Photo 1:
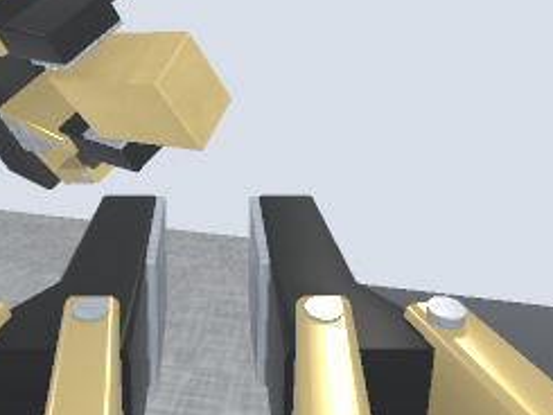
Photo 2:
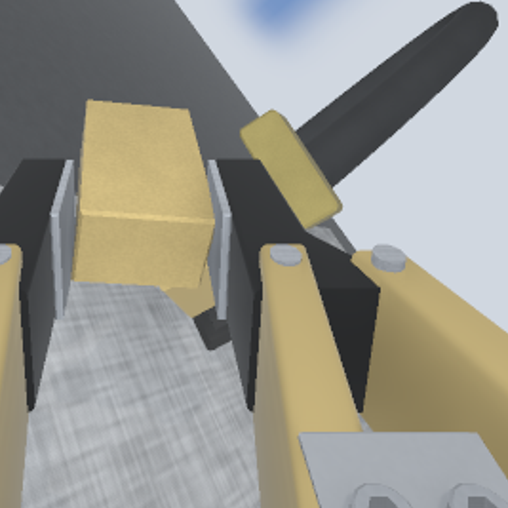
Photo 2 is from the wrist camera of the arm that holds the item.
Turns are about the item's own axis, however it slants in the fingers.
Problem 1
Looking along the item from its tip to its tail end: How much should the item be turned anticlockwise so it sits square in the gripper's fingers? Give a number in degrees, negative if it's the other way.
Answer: -8.4

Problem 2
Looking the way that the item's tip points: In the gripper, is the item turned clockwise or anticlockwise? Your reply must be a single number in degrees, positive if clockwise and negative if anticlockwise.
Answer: +8.4

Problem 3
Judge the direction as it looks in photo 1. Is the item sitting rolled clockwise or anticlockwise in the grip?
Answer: Anticlockwise

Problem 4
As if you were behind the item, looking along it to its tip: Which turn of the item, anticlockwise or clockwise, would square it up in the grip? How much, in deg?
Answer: Anticlockwise, 8.4 degrees
